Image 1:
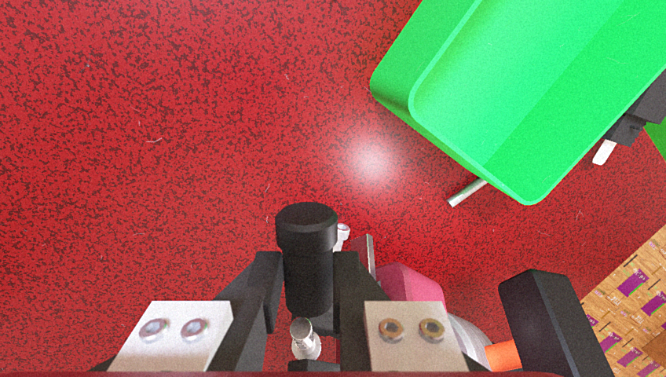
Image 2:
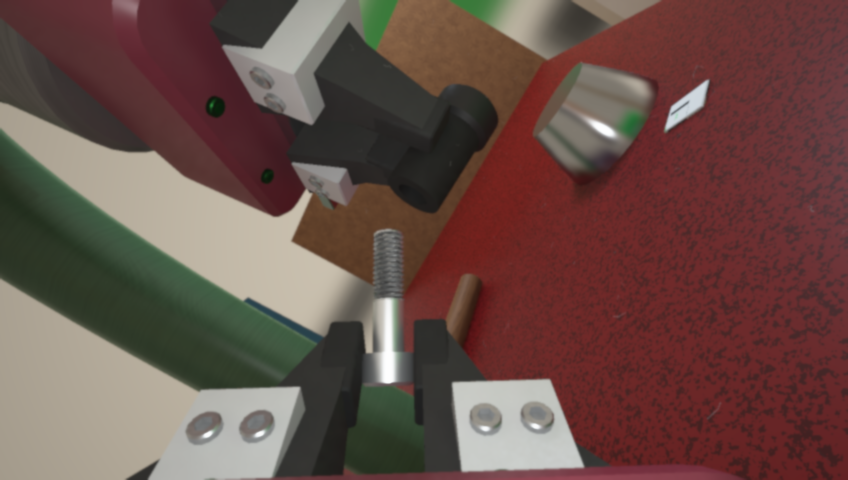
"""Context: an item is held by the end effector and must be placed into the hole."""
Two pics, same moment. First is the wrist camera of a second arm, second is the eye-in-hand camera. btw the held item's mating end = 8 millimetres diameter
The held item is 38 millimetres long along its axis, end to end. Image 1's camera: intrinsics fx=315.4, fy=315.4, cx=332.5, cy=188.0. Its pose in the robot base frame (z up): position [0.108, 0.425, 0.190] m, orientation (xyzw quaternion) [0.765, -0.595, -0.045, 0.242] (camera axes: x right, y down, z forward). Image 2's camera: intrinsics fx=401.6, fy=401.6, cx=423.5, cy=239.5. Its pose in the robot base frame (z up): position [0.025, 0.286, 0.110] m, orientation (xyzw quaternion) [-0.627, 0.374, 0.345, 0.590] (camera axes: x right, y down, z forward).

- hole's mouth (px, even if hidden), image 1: (309, 300)
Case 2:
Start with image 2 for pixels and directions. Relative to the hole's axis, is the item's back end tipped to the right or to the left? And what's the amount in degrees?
right, 31 deg
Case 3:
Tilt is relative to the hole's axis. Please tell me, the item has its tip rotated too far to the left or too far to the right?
Too far to the left.
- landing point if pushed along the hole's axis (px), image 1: (299, 301)
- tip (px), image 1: (300, 328)
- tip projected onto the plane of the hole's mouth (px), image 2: (411, 199)
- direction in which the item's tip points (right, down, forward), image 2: [-0.03, -0.94, 0.33]
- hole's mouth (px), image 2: (412, 195)
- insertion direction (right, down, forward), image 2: [0.51, -0.81, 0.29]
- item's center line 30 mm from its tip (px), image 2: (388, 351)
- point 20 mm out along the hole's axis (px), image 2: (371, 257)
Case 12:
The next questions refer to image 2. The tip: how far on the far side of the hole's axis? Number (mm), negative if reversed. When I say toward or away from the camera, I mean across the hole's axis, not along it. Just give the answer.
3.3
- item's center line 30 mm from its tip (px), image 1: (306, 344)
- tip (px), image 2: (388, 234)
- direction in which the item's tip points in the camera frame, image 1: [0.01, -0.59, -0.81]
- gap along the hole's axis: 11.7 mm
